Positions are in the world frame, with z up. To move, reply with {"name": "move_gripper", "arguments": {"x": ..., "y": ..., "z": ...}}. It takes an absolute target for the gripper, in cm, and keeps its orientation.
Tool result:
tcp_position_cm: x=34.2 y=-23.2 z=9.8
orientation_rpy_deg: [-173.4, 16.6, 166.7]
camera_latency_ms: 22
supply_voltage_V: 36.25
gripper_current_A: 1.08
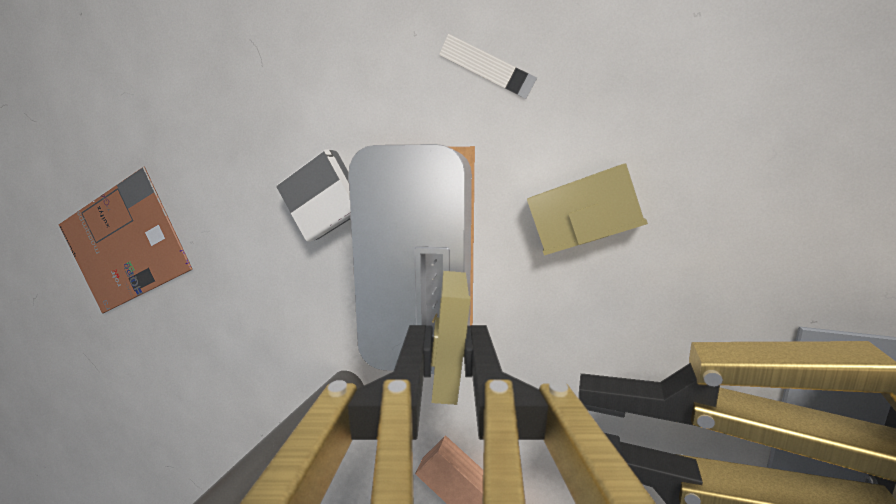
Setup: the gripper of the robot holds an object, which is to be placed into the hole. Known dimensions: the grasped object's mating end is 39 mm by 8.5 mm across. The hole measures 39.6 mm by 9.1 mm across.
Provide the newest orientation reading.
[-173.4, 16.6, 166.7]
